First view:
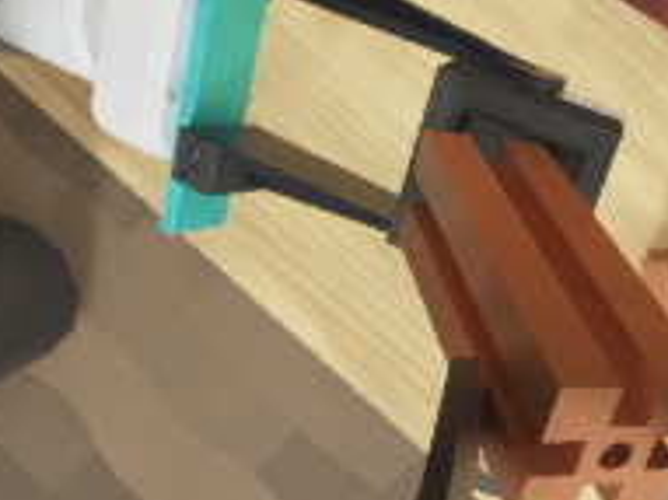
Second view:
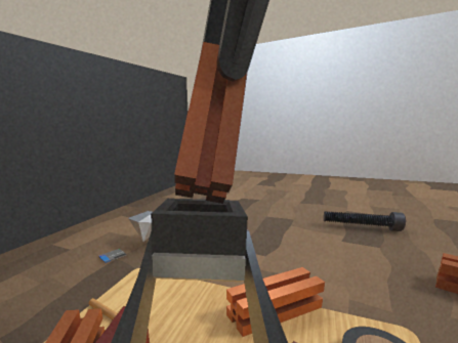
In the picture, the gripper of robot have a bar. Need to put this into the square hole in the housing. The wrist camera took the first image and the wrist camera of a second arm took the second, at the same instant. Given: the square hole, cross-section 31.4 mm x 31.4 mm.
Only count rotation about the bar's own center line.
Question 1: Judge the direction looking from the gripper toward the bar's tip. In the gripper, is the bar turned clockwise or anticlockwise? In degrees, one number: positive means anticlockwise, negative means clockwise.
-19
